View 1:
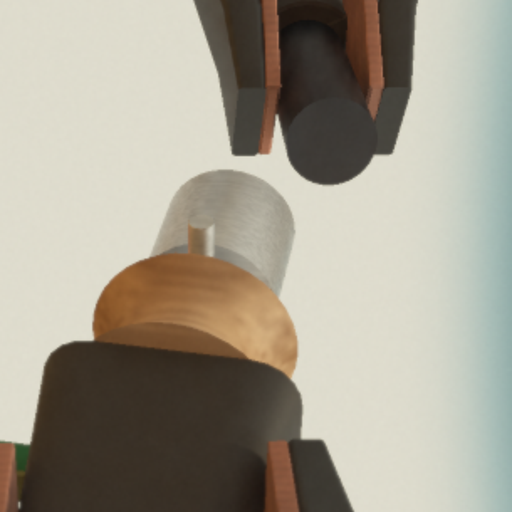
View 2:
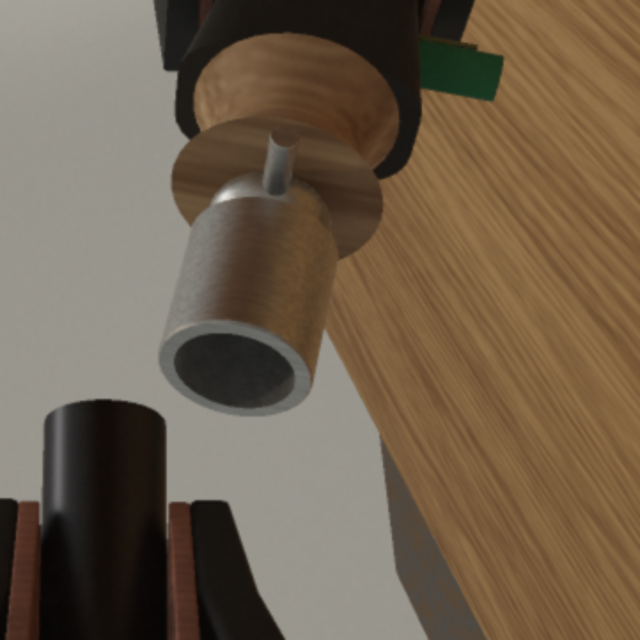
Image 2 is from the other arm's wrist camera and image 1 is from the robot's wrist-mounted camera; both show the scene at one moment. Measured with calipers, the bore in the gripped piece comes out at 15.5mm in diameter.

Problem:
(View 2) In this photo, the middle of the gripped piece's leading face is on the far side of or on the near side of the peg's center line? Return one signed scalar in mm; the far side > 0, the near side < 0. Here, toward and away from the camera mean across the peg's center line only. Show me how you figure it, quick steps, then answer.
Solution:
View 2: leading end at (234, 371), peg at (104, 425)
View 1: leading end at (230, 225), peg at (331, 142)
Let g be the gap along the axis, d the offset away from view 2's camera, and s the offset to the right in view 2
s ≈ 15.7 mm
In view 2 it looks 6.8 mm out along the axis: 0.91 g - 0.41 d + 0.02 s = 6.8
In view 1 it looks 6.8 mm out along the axis: 0.38 g + 0.85 d - 0.37 s = 6.8
Solving: g = 11.5 mm, d = 9.7 mm
=> 9.7

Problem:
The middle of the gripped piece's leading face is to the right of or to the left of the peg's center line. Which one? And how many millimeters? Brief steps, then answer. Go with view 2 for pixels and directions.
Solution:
Leading end at (234, 371), peg at (104, 425)
Gap along the axis ≈ 11.4 mm
Pushed straight on, it lands at (236, 455)
Its miss has a component of 130.9 px right
Scale that way ≈ 8.36 px/mm
Offset = 130.9 / 8.36 = 15.7 mm
=> Right, 15.7 mm

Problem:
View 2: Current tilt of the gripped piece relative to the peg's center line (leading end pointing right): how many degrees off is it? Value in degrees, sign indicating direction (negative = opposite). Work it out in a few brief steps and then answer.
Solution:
Leading end at (234, 371)
50 mm back along its center line: (301, 89)
If it were straight, that would be at (226, 41)
The difference has a component of 77.9 px right
At about 7.22 px/mm, that's 77.9 / 7.22 = 10.8 mm
Its rear end leans asin(10.8 / 50) = 12° that way, so its leading end points left
=> -12

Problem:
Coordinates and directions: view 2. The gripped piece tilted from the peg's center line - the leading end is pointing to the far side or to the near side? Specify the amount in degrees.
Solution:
Near side, 10 degrees
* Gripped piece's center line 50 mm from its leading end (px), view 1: (163, 438)
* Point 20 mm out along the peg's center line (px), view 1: (347, 192)
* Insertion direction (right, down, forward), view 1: [-0.01, -0.55, 0.83]
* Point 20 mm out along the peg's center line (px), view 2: (106, 274)
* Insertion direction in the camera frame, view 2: [0.00, 0.94, -0.34]
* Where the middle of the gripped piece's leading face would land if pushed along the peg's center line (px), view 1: (226, 196)

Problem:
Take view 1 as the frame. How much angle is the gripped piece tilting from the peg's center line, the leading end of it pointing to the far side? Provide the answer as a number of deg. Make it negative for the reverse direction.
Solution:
-6
